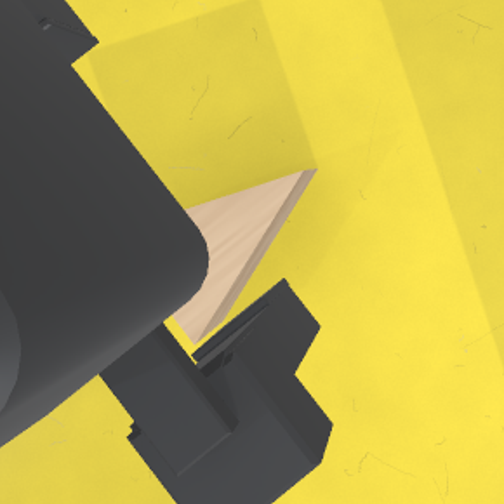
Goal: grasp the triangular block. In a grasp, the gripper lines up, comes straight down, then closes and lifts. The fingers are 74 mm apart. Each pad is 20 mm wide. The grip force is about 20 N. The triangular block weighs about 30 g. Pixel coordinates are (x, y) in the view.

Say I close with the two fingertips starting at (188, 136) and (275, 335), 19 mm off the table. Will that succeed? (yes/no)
yes
